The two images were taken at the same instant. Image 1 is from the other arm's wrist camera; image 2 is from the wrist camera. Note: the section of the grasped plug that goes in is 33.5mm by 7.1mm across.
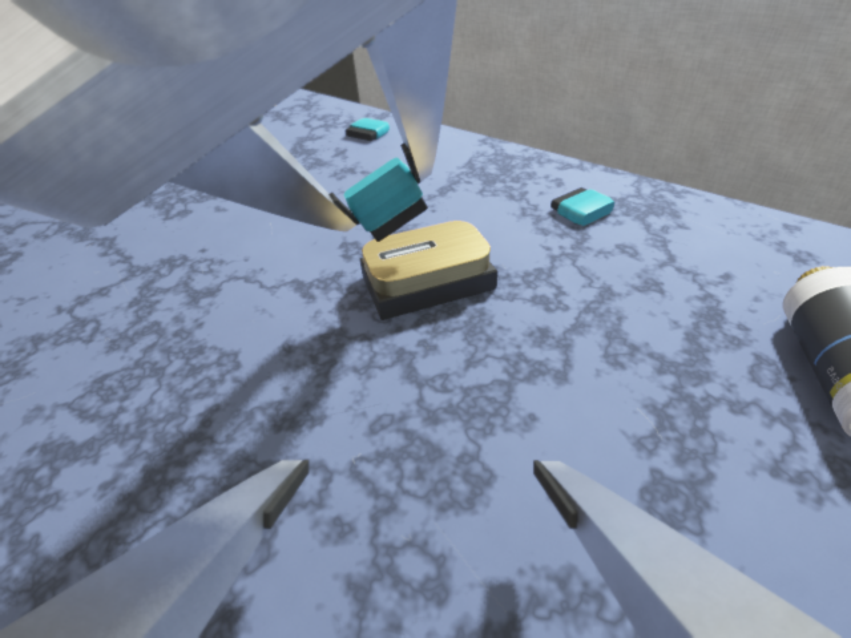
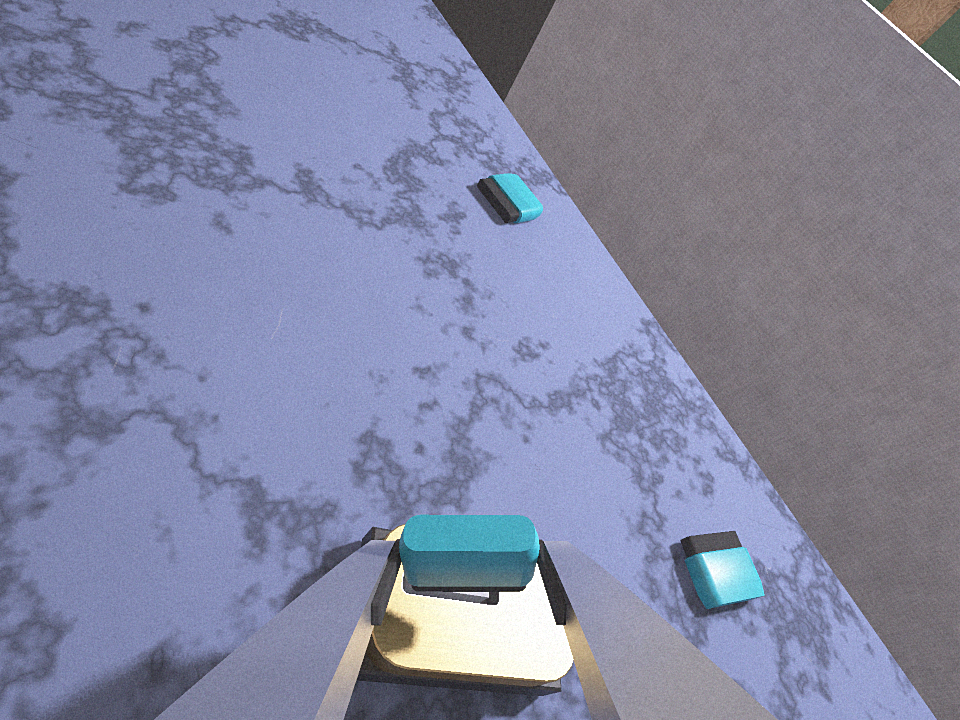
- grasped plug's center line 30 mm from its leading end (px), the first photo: [372, 178]
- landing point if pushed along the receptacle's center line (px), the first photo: [404, 253]
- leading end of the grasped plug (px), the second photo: [469, 579]
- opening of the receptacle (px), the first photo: [407, 249]
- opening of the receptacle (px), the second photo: [452, 587]
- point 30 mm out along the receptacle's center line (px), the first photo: [403, 203]

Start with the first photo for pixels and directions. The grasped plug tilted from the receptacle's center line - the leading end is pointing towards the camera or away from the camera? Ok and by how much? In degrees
away, 0.9°
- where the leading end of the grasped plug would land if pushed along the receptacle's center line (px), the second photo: [443, 596]

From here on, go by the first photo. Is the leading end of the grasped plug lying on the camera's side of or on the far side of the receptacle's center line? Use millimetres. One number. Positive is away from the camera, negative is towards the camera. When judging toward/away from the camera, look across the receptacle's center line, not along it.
-3.6

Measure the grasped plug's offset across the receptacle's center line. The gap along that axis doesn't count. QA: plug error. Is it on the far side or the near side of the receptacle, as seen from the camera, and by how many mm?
Near side, 3.6 mm
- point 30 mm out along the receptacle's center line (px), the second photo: [493, 561]
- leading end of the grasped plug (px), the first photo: [401, 223]

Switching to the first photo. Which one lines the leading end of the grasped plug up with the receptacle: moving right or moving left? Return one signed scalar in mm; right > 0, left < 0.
2.0

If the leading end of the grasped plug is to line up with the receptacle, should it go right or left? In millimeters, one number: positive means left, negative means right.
-2.0
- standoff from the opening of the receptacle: 19.8 mm

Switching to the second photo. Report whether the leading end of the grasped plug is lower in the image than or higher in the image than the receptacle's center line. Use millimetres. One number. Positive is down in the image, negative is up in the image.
2.9

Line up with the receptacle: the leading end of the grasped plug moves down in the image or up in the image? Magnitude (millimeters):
up, 2.9 mm
